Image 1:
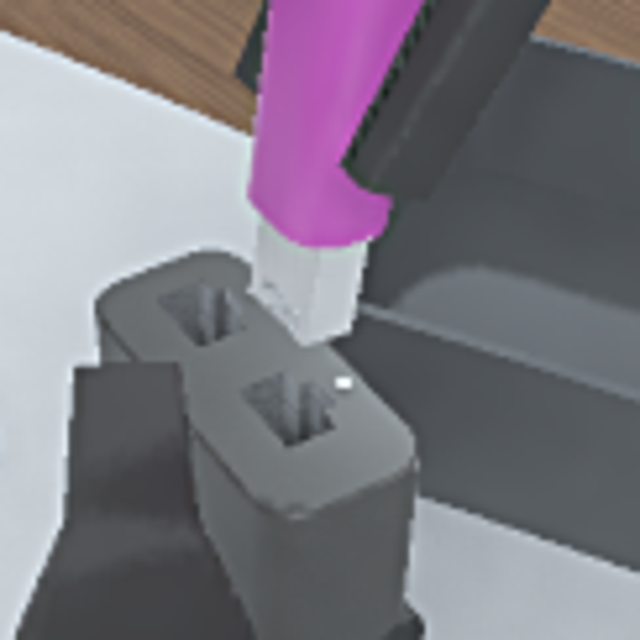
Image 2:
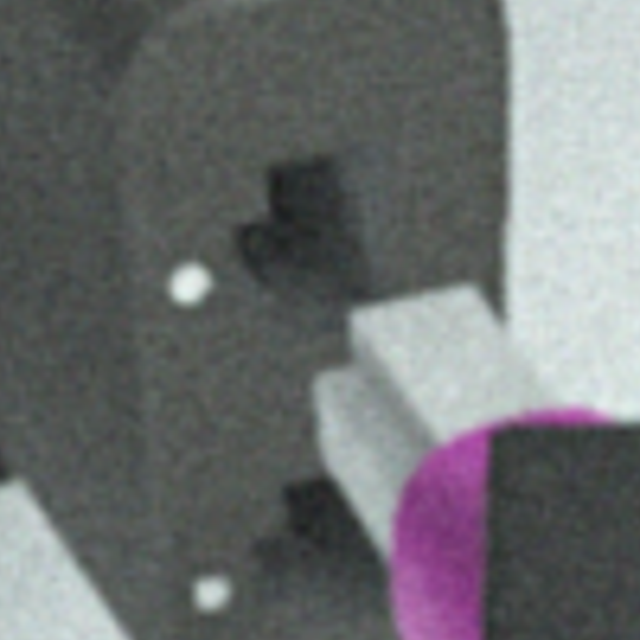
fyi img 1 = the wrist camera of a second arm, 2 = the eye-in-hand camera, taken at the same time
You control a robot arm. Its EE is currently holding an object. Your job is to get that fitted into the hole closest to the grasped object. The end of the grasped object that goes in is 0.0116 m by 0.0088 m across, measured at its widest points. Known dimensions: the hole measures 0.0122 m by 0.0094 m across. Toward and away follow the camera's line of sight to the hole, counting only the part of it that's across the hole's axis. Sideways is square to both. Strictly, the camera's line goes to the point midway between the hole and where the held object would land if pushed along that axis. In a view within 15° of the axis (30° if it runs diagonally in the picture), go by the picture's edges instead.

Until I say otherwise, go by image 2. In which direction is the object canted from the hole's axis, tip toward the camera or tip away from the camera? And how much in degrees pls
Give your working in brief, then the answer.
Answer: Tip at [415, 390]
10 mm back along its center line: [482, 486]
If it were straight, that would be at [501, 489]
The difference has a component of 14.6 px toward the camera
At about 13.99 px/mm, that's 14.6 / 13.99 = 1.0 mm
Its back end leans asin(1.0 / 10) = 6° that way, so its tip points away from the camera
Answer: away, 6°
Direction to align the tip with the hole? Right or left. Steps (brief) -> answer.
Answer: Tip at [415, 390], hole at [329, 245]
Gap along the axis ≈ 15.0 mm
Pushed straight in, it lands at [298, 254]
Its miss has a component of 29.2 px left
Scale that way ≈ 17.59 px/mm
Offset = 29.2 / 17.59 = 1.7 mm
Answer: right
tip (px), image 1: [299, 311]
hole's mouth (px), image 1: [286, 408]
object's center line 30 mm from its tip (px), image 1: [334, 96]
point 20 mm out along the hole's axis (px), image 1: [286, 285]
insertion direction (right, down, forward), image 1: [0.03, 0.58, 0.81]
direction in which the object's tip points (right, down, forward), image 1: [-0.09, 0.59, 0.81]
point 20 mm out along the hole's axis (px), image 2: [489, 427]
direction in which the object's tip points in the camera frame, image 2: [-0.43, -0.54, 0.72]
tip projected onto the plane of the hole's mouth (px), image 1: [298, 402]
